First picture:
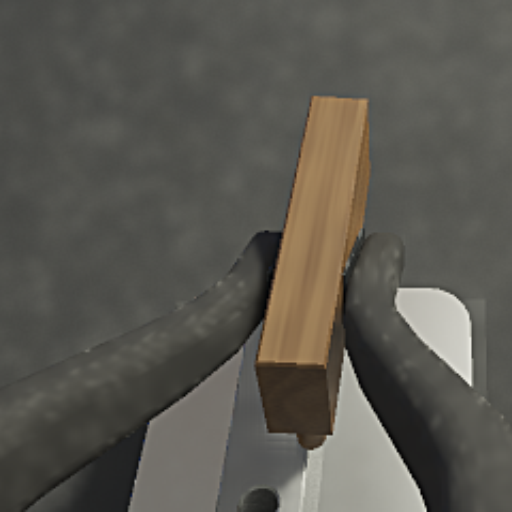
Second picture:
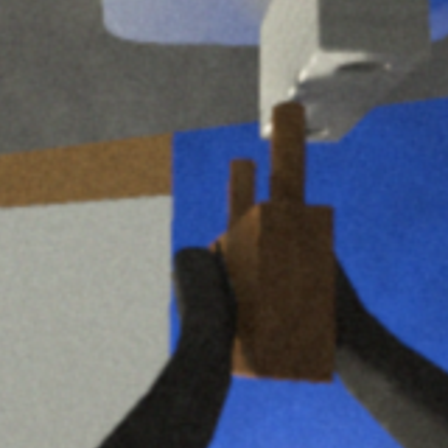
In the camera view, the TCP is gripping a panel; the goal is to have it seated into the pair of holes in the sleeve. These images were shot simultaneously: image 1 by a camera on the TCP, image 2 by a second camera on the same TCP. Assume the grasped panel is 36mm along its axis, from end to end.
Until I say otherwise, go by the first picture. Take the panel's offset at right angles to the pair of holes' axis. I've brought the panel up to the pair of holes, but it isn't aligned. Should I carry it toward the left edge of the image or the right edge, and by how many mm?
The left edge, 10.9 mm

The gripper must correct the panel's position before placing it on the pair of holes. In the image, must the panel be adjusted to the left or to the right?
To the left

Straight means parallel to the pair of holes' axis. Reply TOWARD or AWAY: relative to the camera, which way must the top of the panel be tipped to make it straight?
AWAY

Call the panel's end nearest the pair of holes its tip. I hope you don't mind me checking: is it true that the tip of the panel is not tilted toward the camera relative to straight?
Yes

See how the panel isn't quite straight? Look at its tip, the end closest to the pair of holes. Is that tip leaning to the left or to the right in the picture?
Left

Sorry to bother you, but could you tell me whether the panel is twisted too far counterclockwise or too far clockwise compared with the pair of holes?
Clockwise

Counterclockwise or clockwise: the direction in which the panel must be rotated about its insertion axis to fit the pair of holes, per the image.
counterclockwise

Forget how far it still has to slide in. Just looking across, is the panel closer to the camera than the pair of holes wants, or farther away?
farther away
